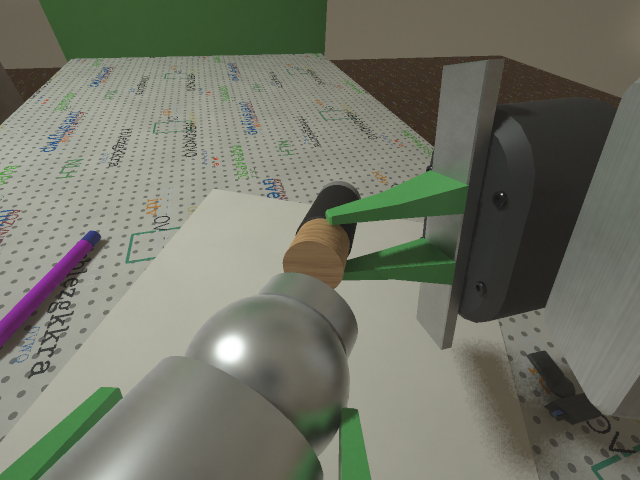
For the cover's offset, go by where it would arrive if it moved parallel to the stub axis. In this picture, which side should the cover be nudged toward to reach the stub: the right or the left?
It should be nudged toward the left.
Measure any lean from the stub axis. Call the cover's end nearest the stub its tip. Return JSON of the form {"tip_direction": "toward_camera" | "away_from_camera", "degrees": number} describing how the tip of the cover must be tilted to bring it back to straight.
{"tip_direction": "away_from_camera", "degrees": 8}
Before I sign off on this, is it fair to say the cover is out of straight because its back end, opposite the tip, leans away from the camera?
Yes
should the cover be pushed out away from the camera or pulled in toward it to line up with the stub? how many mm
pulled in toward the camera, 1 mm
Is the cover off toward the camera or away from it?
away
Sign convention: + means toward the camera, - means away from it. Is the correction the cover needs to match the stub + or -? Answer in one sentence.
The correction is +.
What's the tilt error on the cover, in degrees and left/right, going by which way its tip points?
11° right
